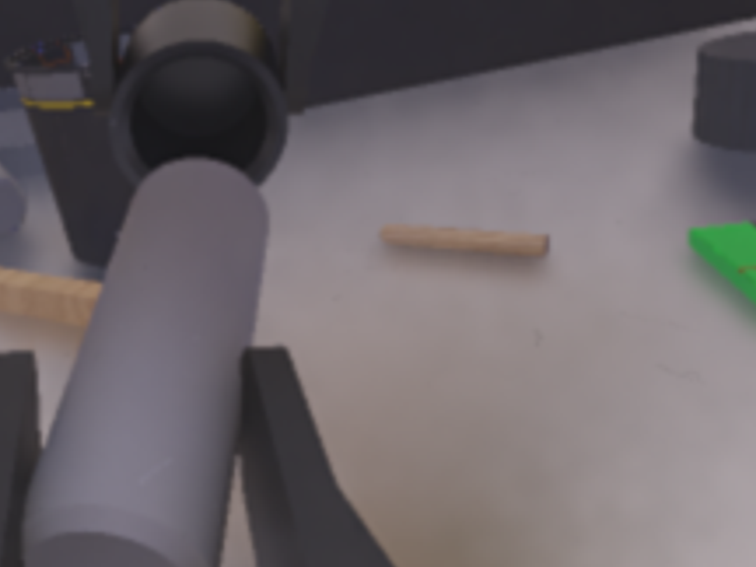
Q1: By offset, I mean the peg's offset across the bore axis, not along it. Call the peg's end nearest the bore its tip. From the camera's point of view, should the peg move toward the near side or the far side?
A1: Toward the near side.
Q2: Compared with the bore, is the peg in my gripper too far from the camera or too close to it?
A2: It's too far from the camera.
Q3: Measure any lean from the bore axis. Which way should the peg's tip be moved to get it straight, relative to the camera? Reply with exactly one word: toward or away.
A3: away
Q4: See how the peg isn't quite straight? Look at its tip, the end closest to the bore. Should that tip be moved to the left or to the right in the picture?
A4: Left
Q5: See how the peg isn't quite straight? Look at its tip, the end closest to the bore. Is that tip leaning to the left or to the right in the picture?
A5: Right
